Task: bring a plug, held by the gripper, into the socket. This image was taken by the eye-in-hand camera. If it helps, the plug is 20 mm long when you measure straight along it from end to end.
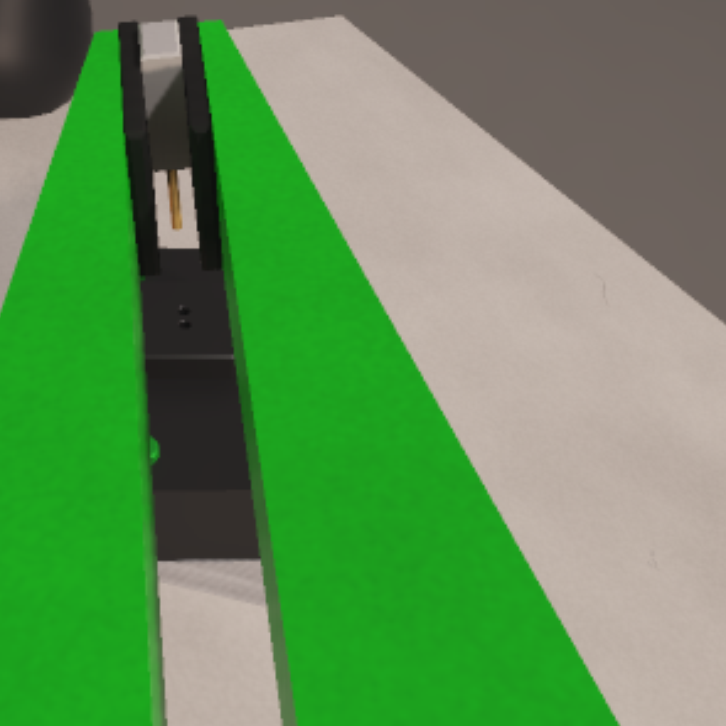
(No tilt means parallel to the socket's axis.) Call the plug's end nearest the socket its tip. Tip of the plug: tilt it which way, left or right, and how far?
7° to the left

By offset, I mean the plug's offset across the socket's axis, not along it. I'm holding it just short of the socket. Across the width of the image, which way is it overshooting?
To the left.

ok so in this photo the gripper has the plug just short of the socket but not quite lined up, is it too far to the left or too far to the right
too far to the left

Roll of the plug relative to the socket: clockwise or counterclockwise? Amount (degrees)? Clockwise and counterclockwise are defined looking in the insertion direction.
Hard to tell from this view: somewhere between 25 deg clockwise and 6 deg counterclockwise. A closer look or another angle would help.

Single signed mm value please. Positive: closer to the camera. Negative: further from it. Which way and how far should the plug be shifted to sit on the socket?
-25.7

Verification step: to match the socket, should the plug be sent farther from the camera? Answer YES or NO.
YES

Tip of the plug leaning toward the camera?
No

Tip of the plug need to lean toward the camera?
Yes

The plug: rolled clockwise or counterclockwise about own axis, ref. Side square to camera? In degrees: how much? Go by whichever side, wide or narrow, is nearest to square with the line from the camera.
Can't tell exactly from this view: probably between 8 deg clockwise and 23 deg counterclockwise. A closer look or another angle would help.

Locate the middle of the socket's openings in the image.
[184, 317]

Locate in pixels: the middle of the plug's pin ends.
[176, 218]

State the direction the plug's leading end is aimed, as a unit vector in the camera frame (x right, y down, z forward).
[0.07, 0.84, 0.53]

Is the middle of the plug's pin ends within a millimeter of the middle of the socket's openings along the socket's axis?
no

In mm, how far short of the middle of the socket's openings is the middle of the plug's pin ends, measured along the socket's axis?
32.5 mm

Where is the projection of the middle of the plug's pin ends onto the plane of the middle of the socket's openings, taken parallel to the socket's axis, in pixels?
[161, 471]

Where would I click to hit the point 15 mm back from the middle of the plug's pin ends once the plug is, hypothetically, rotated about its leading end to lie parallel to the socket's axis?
[184, 82]
